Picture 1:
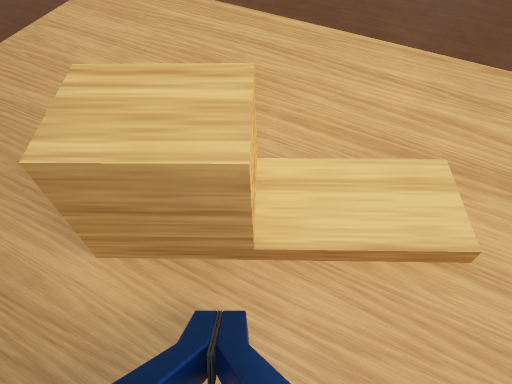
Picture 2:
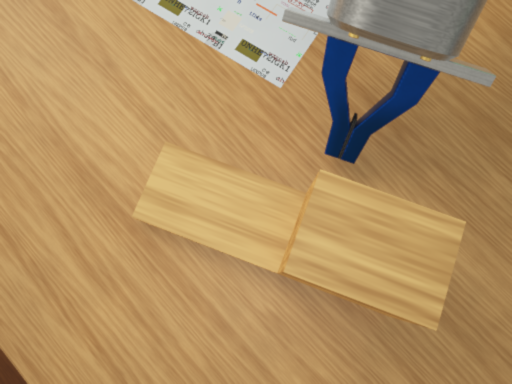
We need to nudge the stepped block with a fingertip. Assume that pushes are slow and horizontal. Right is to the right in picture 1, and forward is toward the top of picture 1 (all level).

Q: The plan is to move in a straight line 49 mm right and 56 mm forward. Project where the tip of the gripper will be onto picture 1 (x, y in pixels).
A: [339, 194]

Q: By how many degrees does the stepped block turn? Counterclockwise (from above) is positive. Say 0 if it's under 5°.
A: 23

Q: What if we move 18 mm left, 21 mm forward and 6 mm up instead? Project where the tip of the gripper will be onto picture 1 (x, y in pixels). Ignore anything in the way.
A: [173, 263]
